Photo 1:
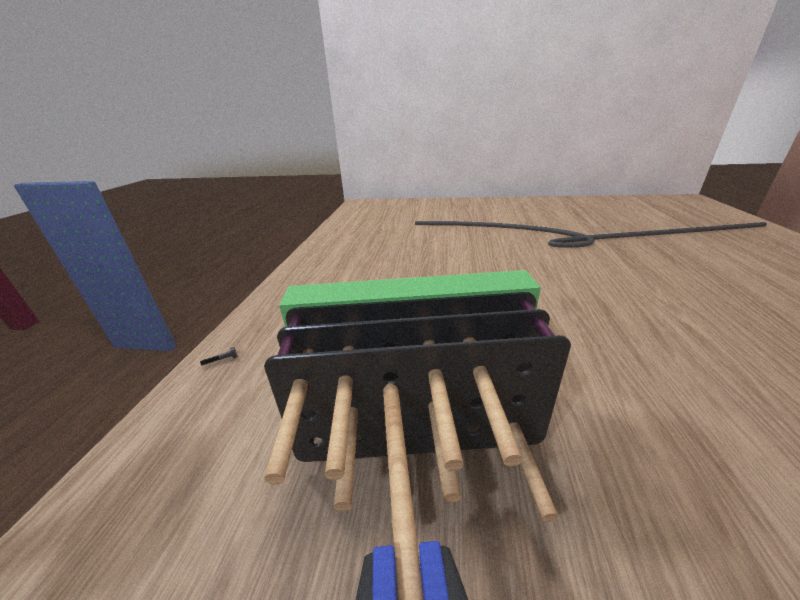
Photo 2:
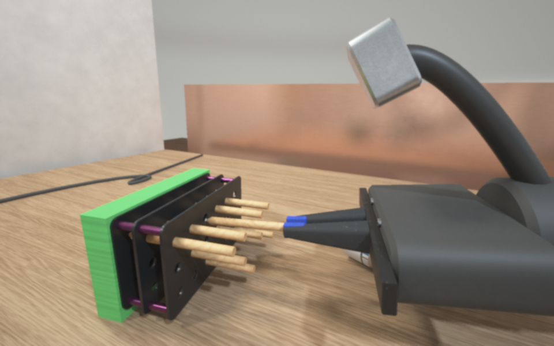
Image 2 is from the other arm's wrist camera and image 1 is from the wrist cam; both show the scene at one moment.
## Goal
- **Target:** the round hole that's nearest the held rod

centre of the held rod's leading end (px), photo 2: (207, 220)
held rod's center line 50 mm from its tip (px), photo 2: (274, 226)
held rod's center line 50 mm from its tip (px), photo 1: (403, 520)
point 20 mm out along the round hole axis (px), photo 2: (231, 221)
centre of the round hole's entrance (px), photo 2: (205, 218)
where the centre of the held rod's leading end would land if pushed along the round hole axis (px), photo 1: (390, 381)
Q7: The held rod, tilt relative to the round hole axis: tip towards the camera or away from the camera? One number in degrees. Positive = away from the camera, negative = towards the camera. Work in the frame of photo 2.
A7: -1
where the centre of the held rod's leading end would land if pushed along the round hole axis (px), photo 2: (205, 220)
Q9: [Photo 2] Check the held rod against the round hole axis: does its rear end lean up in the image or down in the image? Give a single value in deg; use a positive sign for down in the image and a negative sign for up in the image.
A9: -3
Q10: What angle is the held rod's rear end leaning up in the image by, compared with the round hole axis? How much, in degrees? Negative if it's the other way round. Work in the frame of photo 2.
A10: +3
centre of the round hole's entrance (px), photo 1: (390, 378)
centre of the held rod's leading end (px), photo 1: (390, 384)
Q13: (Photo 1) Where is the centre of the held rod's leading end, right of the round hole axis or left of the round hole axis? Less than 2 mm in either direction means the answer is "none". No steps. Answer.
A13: none
